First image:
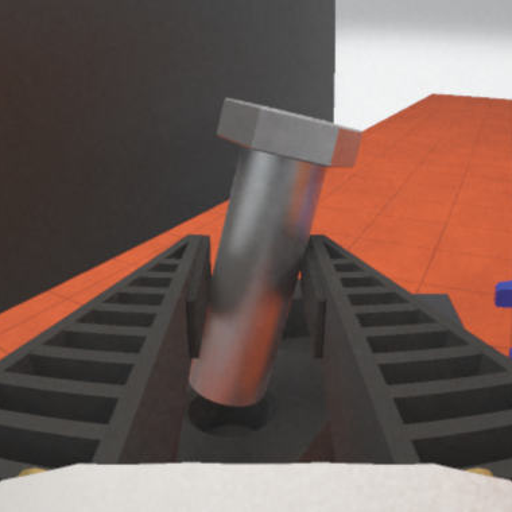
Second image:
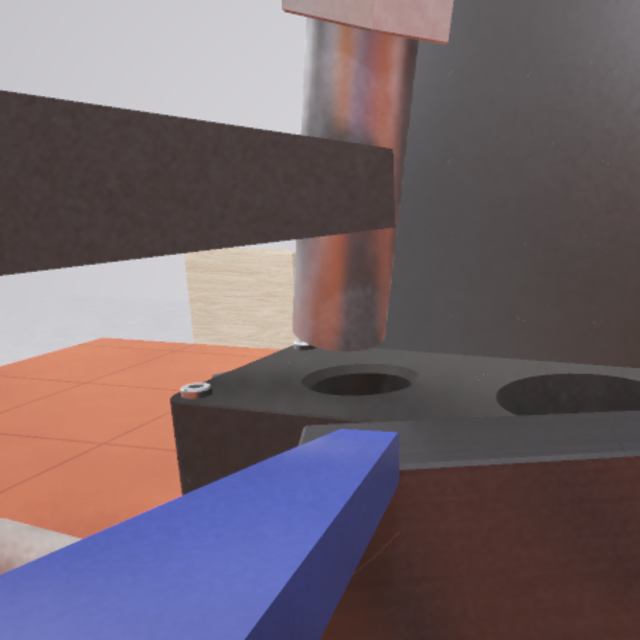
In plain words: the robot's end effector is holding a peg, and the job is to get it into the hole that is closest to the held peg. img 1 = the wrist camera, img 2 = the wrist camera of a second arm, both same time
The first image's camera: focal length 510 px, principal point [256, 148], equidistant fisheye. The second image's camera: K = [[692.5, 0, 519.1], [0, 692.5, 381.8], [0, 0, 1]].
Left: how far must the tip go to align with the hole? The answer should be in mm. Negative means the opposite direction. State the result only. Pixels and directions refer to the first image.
-0.3
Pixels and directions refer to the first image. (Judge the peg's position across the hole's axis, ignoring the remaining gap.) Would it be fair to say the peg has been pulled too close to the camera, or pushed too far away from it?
pulled
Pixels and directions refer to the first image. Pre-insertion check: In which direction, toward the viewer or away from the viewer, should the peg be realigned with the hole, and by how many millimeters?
Away from the viewer, 4.6 mm
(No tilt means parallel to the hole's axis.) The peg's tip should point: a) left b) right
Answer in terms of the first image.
b
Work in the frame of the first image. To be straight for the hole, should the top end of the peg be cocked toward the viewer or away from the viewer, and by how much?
Toward the viewer, 5°
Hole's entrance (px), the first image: [228, 405]
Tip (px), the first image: [227, 383]
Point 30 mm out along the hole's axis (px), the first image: [226, 320]
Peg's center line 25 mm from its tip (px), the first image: [247, 304]
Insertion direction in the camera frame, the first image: [0.00, 0.98, 0.20]
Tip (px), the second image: [339, 331]
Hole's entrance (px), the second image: [361, 378]
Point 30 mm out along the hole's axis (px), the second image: [355, 253]
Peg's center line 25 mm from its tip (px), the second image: [347, 228]
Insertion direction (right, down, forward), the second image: [-0.02, 0.96, 0.28]
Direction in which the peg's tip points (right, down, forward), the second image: [-0.19, 0.87, 0.45]
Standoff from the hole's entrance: 11.9 mm
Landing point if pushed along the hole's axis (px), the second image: [342, 379]
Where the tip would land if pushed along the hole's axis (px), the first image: [228, 415]
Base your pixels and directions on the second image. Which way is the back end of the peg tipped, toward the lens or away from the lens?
Toward the lens
